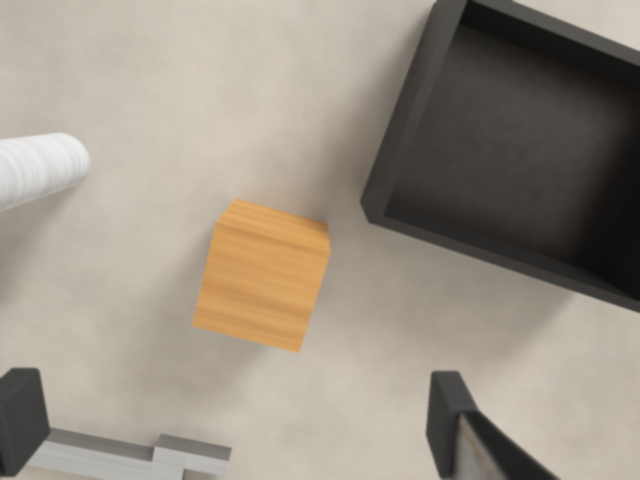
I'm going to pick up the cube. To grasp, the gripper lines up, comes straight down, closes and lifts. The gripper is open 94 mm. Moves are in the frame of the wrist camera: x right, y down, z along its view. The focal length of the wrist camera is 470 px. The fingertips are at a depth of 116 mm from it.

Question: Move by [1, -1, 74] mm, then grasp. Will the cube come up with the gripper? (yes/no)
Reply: no

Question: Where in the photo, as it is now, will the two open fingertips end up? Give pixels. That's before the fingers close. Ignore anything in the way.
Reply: [154, 336] and [387, 338]

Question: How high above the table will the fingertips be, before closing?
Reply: 26 mm
